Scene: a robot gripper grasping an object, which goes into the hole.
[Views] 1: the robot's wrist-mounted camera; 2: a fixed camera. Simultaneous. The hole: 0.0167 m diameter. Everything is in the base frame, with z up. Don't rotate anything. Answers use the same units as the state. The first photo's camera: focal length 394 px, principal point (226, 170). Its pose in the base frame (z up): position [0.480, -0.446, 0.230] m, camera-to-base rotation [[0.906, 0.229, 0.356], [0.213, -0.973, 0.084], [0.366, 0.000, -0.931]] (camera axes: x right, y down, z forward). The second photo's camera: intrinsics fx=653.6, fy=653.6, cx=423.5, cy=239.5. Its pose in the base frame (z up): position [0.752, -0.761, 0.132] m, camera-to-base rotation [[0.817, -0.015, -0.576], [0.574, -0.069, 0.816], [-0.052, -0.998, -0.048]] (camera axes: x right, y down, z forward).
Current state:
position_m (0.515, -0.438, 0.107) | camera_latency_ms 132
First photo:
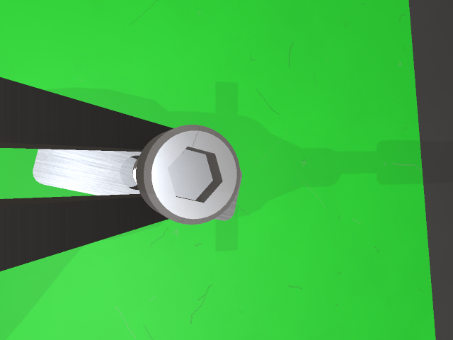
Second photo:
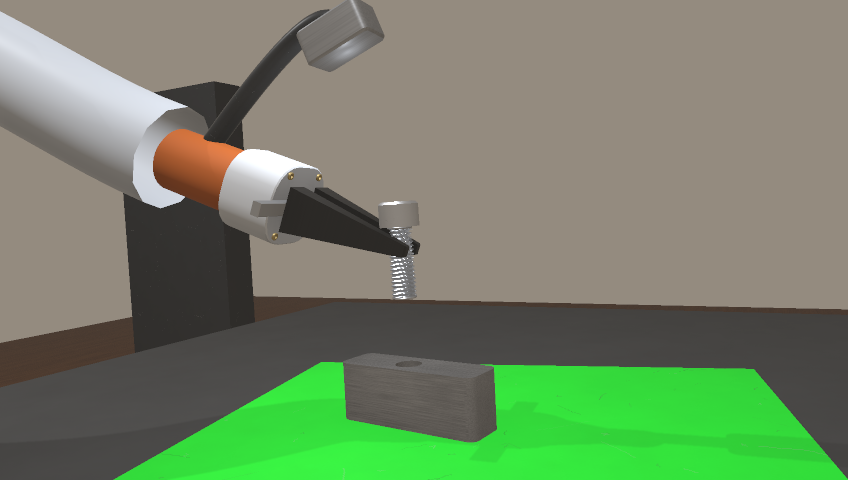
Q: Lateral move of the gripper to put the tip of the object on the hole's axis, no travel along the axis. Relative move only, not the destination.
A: (0.001, 0.000, 0.000)

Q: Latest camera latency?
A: 132 ms
